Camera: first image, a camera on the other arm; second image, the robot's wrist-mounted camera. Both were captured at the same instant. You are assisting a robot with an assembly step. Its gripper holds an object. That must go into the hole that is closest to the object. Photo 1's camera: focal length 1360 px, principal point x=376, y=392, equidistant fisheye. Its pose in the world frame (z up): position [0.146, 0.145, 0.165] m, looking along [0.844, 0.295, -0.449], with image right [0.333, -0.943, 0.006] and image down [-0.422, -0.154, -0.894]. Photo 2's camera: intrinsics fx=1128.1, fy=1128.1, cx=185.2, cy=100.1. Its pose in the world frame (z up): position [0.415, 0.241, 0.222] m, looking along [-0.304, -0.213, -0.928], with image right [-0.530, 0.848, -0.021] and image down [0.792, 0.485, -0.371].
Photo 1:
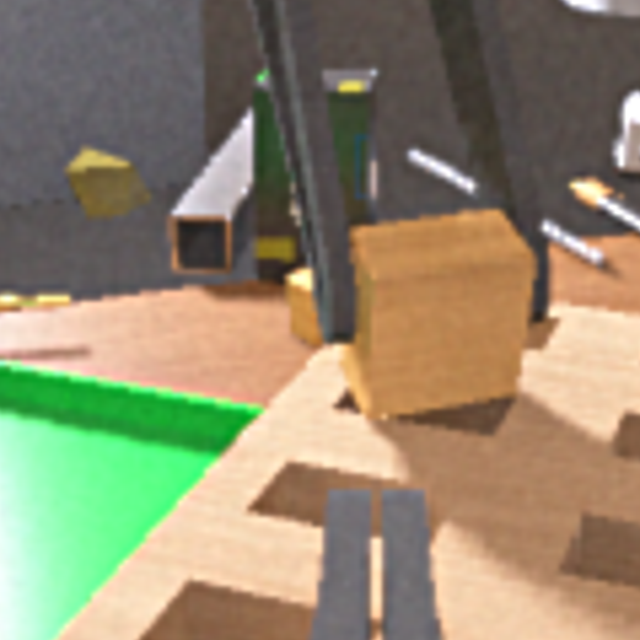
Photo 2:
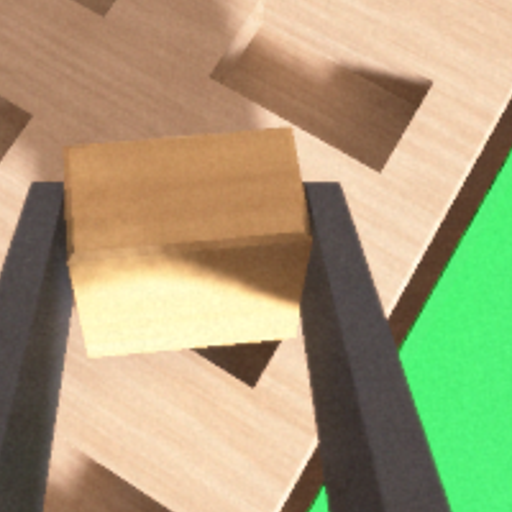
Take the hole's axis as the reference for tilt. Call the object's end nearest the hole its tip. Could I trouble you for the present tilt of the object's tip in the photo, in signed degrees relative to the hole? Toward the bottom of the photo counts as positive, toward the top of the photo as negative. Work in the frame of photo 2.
+12.6°

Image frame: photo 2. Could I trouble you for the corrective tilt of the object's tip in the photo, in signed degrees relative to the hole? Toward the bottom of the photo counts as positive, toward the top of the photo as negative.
-12.6°

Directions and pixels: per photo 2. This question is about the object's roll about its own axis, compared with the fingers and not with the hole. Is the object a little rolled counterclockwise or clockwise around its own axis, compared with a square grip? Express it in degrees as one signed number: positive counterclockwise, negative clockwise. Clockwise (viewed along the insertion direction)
+5.5

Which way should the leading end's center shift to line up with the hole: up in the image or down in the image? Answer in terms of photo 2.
up

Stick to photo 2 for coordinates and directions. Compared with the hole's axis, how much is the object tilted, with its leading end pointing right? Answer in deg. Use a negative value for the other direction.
-0.5

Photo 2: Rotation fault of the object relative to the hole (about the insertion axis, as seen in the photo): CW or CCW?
CCW

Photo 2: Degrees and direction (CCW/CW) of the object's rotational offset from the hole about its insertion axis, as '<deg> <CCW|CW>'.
37.7 CCW

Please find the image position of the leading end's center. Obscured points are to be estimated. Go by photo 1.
x=428, y=383

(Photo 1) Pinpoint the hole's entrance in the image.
x=425, y=401

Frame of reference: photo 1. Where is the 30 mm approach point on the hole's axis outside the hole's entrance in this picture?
x=429, y=263

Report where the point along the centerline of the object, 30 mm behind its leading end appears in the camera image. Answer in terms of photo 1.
x=438, y=261

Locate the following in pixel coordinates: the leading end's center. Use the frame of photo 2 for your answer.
x=186, y=297

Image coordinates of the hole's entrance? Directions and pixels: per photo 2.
x=194, y=280

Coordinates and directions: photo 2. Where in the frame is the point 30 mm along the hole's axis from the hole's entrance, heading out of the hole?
x=191, y=232

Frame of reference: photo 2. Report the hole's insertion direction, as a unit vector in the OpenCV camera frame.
[0.02, 0.37, 0.93]

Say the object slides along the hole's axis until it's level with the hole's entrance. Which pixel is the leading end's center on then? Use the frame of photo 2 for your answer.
x=187, y=299

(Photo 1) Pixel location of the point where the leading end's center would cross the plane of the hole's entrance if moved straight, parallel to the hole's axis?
x=427, y=393

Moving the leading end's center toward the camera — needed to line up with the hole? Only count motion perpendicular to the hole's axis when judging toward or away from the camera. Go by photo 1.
yes

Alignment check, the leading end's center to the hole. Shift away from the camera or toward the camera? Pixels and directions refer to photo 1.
toward
